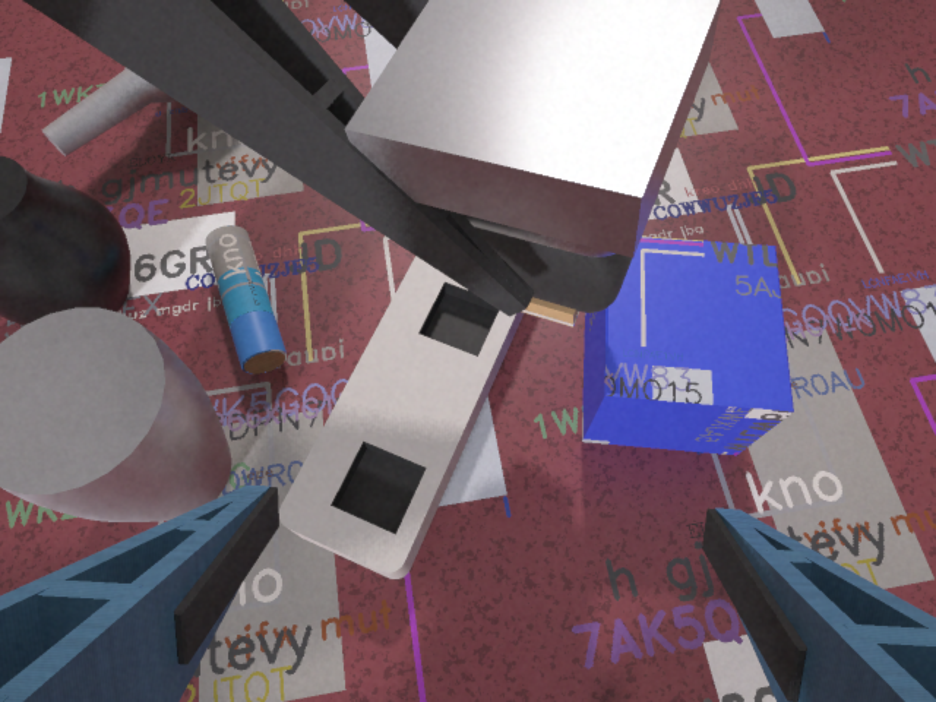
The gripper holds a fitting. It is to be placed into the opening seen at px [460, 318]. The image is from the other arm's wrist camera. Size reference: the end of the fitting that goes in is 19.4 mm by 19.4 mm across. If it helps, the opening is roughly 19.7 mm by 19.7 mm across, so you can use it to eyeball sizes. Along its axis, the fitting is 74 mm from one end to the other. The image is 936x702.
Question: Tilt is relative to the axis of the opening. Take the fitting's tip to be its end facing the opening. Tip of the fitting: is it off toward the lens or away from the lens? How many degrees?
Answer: Toward the lens, 2.9°
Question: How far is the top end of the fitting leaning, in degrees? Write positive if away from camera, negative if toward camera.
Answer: +2.9°
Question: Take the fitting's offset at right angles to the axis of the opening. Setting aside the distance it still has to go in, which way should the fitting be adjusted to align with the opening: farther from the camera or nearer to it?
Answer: Farther
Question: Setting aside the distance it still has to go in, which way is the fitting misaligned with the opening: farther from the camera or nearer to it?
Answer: Nearer
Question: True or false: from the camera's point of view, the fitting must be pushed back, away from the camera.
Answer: True
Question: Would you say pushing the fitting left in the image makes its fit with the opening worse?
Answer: No
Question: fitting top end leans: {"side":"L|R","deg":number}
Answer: {"side":"L","deg":7.6}
